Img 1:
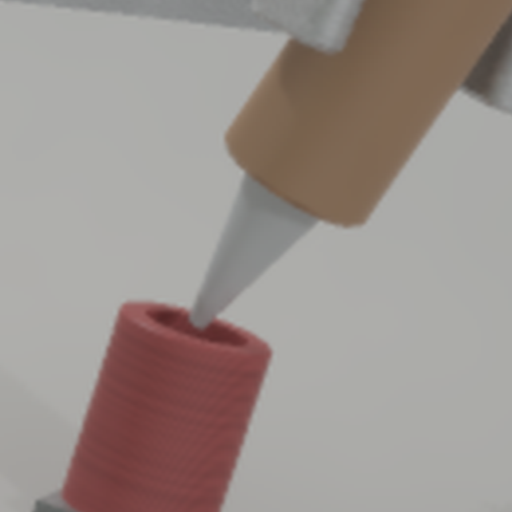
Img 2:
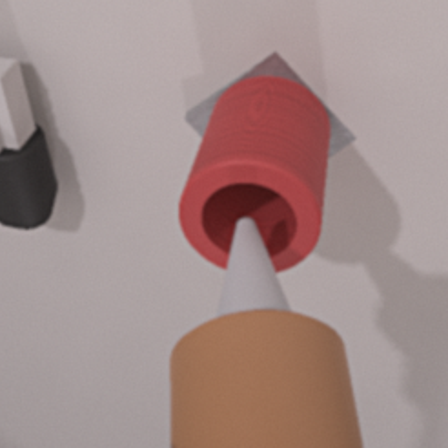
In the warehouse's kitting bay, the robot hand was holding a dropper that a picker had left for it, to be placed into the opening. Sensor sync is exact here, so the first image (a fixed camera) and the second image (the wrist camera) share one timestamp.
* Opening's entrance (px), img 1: [197, 327]
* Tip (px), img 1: [195, 323]
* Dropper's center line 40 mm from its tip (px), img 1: [373, 63]
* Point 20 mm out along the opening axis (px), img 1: [245, 178]
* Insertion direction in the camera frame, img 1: [-0.24, 0.93, 0.26]
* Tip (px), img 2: [245, 224]
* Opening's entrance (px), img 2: [248, 222]
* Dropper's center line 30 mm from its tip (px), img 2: [263, 415]
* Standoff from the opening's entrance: 0.5 mm
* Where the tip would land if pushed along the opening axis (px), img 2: [246, 222]
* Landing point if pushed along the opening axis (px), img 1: [194, 326]
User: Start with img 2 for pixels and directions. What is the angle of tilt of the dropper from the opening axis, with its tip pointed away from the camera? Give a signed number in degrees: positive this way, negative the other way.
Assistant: -9
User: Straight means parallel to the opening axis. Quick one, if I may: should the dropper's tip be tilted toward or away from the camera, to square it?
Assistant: Away
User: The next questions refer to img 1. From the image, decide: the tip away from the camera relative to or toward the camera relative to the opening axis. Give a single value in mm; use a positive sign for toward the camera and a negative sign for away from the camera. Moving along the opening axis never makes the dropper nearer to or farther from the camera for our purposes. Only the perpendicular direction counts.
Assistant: 0.2
